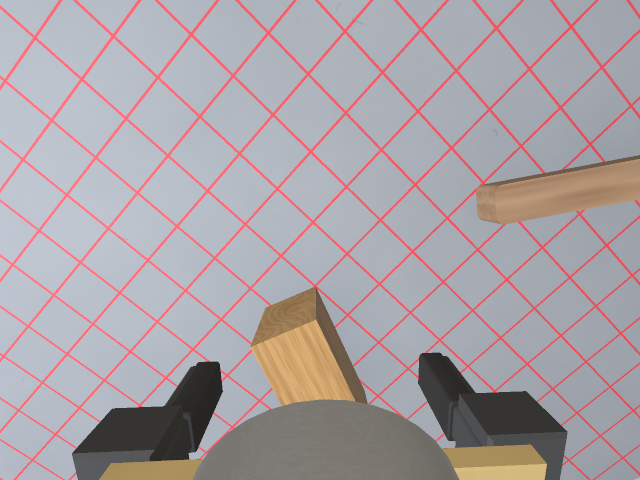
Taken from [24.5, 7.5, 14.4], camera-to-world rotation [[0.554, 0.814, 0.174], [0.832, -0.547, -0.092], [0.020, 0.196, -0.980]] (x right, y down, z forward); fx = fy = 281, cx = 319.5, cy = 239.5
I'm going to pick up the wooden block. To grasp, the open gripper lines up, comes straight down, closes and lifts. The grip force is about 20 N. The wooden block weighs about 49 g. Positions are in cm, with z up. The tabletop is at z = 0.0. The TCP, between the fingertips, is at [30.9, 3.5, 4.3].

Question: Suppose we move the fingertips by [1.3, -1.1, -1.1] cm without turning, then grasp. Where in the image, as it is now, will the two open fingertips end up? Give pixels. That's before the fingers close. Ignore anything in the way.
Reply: [227, 394] and [403, 386]

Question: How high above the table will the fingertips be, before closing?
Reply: 3.2 cm

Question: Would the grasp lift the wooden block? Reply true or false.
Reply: true

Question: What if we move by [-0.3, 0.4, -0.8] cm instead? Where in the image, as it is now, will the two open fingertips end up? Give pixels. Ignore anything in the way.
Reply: [230, 353] and [415, 345]

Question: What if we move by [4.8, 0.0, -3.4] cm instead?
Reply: [295, 399] and [438, 393]

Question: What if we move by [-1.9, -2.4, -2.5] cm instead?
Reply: [175, 338] and [339, 331]
